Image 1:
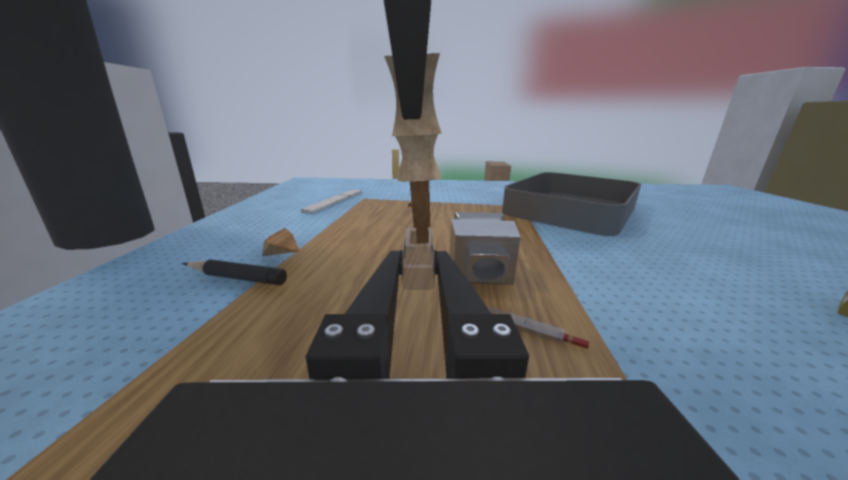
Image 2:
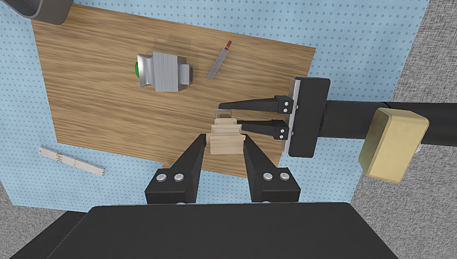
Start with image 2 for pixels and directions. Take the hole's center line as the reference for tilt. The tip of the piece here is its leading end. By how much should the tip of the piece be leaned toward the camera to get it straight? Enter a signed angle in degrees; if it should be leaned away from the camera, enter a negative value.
-3°
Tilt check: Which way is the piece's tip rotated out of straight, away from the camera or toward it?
The tip is rotated 3° toward the camera.
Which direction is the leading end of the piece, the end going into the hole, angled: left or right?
left
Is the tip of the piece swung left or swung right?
It's swung left.
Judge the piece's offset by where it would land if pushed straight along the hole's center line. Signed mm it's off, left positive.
-2 mm
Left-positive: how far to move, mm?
2 mm
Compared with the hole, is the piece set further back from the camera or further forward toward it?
Further forward
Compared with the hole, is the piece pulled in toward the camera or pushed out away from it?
Pulled in
